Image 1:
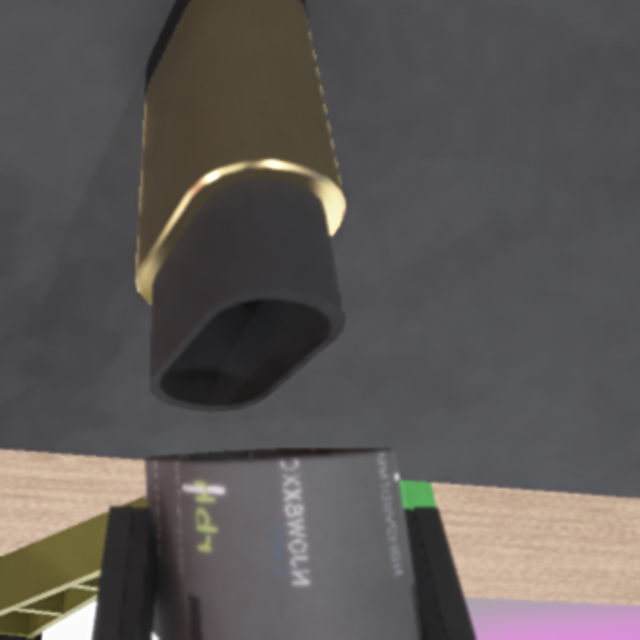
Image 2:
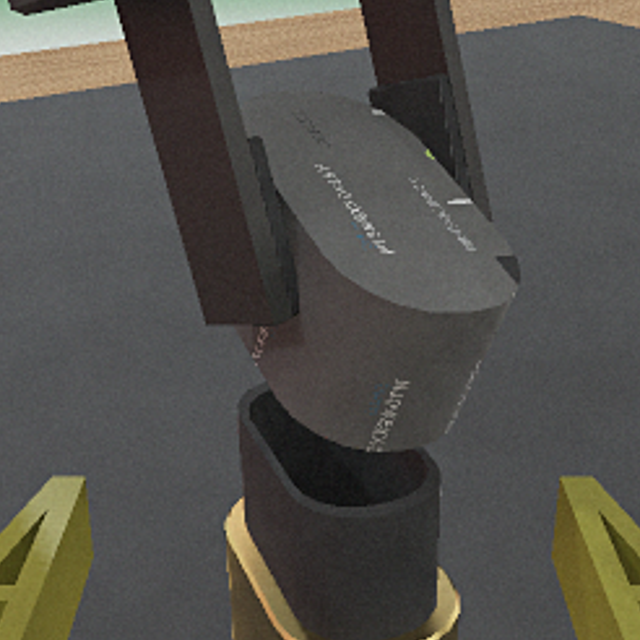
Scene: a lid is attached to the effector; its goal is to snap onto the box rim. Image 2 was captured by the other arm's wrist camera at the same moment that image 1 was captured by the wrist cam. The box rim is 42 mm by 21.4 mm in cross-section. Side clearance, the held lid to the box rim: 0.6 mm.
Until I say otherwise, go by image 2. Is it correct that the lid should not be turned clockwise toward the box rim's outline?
No

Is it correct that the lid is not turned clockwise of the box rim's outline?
Yes

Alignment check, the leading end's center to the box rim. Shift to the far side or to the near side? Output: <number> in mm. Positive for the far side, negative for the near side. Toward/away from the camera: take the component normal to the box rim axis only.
-2.5

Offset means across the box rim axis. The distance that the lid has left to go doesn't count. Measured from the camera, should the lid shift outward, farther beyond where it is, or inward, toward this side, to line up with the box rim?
Inward

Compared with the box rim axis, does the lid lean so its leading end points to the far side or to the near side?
Far side

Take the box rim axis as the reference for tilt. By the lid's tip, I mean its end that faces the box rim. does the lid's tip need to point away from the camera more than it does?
no

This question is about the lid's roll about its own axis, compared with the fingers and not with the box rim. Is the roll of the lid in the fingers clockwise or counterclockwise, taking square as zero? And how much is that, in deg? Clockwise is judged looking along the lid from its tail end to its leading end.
Clockwise, 19.3°

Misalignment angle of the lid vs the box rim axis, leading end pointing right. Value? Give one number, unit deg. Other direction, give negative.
-16.5

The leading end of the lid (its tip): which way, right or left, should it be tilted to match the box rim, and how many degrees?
Right, 16.5°

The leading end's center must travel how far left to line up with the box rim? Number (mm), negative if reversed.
-0.7
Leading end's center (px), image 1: (254, 453)
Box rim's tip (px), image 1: (239, 359)
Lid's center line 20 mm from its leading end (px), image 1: (268, 614)
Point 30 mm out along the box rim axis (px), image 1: (252, 568)
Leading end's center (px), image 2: (326, 330)
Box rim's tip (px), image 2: (333, 438)
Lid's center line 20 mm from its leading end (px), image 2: (367, 210)
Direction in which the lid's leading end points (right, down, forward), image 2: [-0.26, 0.70, 0.66]
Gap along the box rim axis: 15.8 mm
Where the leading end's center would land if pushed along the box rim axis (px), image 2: (328, 429)
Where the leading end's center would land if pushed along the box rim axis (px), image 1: (247, 352)
